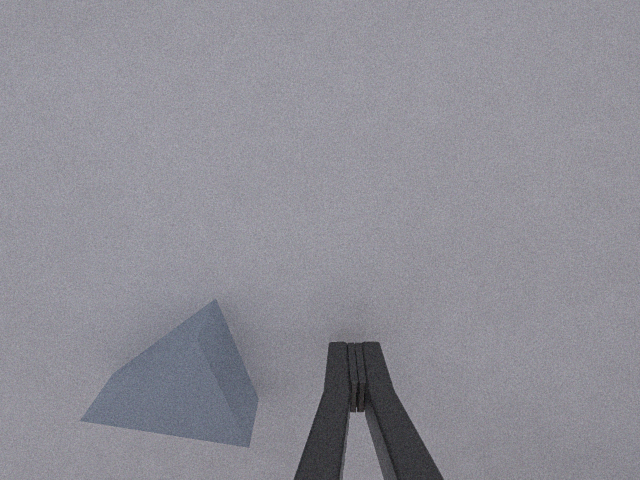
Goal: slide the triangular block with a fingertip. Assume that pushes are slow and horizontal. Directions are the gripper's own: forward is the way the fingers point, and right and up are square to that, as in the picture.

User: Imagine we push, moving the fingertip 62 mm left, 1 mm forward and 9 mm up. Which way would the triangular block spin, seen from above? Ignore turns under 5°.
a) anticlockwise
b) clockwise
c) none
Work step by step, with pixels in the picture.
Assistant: The push goes from [353, 357] to [188, 341].
In the picture, it goes mostly left.
The center of mass is at [186, 381]. Projected to the push's height, it's at [187, 377].
The push's line passes above the center of mass.
Pushing left, above the center of mass, turns it counterclockwise.
Answer: a

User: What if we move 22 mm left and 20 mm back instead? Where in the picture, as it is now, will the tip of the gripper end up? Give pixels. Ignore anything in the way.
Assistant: [291, 404]

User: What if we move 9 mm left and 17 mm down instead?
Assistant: [330, 386]

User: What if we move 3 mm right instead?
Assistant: [362, 357]

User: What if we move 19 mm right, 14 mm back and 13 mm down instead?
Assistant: [406, 411]
